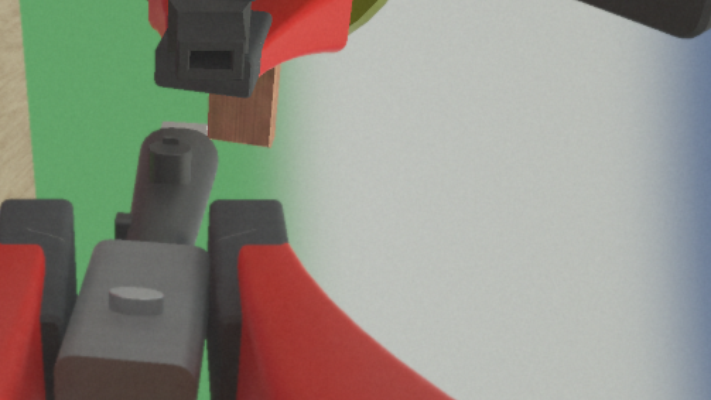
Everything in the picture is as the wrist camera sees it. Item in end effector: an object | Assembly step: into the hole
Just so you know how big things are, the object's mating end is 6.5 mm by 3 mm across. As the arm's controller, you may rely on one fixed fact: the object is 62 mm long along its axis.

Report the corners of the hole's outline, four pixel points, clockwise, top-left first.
[189, 51], [232, 52], [231, 70], [189, 69]
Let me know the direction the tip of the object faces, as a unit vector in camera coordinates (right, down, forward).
[0.14, -0.47, 0.87]
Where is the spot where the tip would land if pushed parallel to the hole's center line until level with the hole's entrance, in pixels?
[183, 60]
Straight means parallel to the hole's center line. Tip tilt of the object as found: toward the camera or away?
As found, the tip is tilted 7° away from the camera.
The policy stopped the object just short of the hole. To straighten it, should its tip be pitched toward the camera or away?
Its tip should be pitched toward the camera.
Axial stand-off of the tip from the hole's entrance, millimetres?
21.9 mm
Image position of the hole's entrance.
[210, 60]
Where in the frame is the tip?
[184, 131]
